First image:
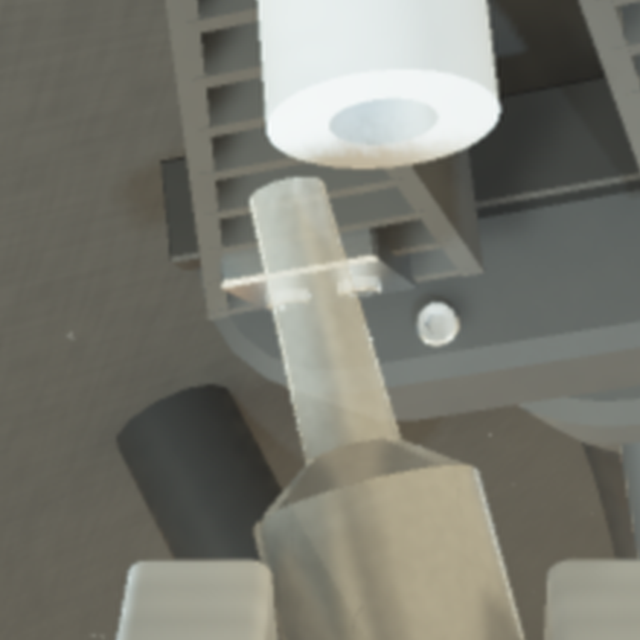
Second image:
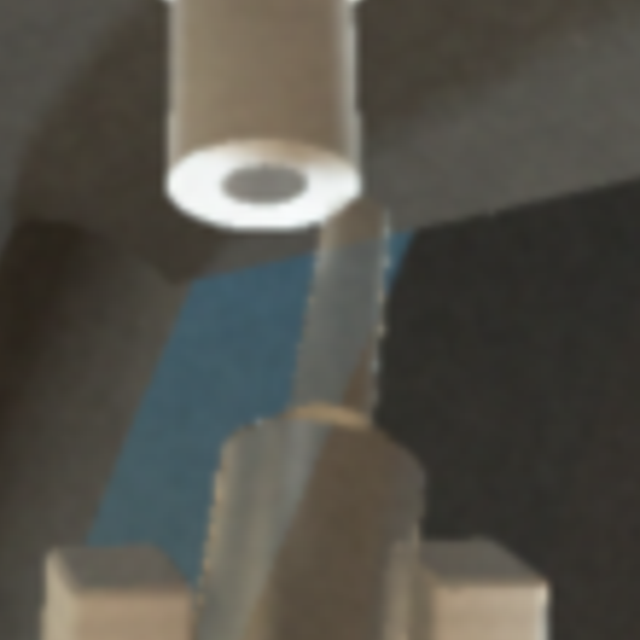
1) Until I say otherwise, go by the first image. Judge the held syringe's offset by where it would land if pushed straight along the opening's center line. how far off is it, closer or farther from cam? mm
farther, 3 mm

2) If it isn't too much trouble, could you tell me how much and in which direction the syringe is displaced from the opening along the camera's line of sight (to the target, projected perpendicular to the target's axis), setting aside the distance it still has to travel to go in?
3 mm away from the camera

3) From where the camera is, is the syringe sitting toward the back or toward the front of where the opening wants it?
back

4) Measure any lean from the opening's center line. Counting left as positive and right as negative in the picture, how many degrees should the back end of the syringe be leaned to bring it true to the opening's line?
9.5°

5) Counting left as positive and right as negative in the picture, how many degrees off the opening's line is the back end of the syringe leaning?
-9.5°

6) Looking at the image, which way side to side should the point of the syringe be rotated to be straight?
Right

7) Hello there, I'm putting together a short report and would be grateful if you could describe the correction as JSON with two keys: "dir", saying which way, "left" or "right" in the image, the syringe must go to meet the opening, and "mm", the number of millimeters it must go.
{"dir": "right", "mm": 6}

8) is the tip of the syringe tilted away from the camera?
no

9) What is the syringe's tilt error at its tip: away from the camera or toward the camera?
The tip is off by 1.9° toward the camera.

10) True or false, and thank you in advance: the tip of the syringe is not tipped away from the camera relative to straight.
True
